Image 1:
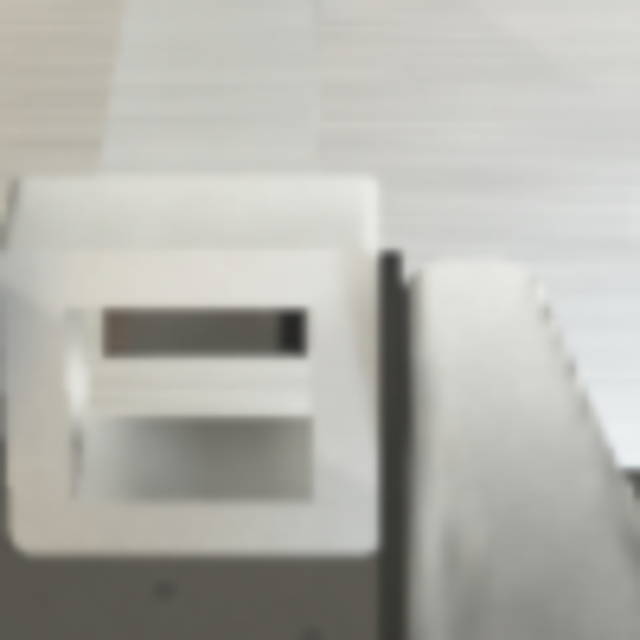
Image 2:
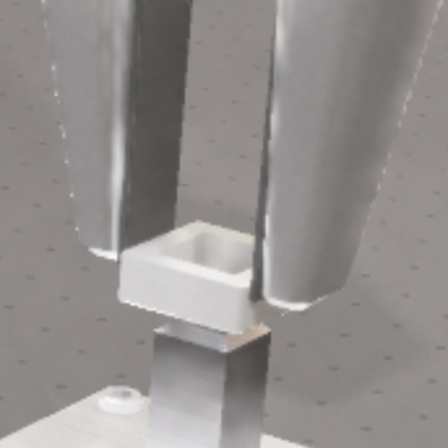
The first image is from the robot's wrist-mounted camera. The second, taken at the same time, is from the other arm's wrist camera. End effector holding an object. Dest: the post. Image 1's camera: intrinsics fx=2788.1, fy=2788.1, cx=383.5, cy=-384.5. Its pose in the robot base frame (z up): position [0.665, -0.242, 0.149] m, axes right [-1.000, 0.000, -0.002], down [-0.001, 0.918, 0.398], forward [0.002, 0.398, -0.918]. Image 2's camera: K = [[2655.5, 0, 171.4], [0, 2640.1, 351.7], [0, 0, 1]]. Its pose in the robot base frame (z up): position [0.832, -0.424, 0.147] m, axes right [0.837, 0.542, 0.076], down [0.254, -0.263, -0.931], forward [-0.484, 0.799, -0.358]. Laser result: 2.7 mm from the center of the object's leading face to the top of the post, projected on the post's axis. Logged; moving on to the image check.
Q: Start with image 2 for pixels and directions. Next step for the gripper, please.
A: It's lined up and straight, so slide it straight on.
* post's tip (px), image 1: (201, 292)
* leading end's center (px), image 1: (198, 323)
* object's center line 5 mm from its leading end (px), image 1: (192, 388)
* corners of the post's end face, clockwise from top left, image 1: (123, 230), (275, 230), (278, 353), (129, 353)
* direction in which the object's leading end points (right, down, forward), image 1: [0.00, -0.40, 0.92]
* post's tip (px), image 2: (214, 319)
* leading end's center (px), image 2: (215, 300)
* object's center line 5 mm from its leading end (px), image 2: (218, 262)
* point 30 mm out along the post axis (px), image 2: (234, 89)
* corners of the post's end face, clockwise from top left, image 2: (172, 319), (204, 304), (256, 319), (224, 335)
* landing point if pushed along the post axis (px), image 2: (213, 320)
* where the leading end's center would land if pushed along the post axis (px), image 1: (201, 290)

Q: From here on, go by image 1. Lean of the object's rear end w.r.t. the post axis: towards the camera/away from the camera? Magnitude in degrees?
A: 0°
